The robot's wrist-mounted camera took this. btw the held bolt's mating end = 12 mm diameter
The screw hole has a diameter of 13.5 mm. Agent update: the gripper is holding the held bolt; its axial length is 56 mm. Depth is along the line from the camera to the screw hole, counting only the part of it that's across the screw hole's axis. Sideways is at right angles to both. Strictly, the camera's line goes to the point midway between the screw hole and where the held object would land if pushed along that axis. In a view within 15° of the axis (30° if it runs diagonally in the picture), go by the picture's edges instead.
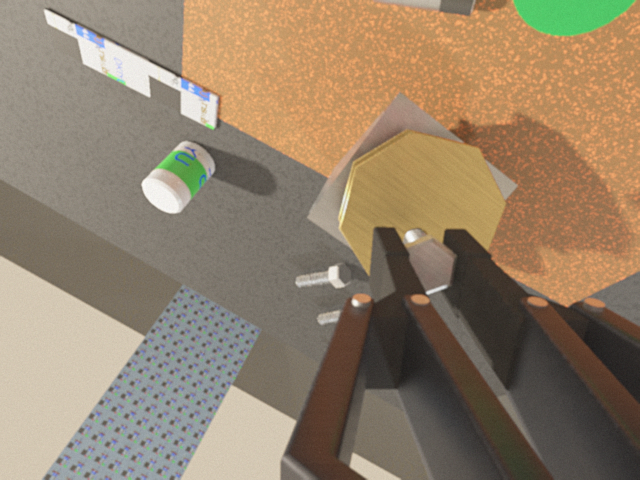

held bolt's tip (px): [415, 240]
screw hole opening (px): [416, 240]
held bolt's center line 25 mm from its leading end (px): [420, 250]
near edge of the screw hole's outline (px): [410, 229]
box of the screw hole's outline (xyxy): [403, 227, 429, 252]
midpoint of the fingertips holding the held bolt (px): [416, 257]
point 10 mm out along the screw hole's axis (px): [420, 246]
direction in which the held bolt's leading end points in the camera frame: [0.15, -0.17, 0.97]
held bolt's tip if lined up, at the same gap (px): [422, 250]

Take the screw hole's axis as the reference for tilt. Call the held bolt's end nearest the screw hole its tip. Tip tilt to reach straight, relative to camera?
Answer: 11° toward the camera.

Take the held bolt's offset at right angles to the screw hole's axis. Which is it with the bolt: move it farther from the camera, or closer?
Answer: Move it farther from the camera, 6 mm.

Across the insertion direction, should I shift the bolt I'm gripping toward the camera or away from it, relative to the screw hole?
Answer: I should shift it away from the camera.
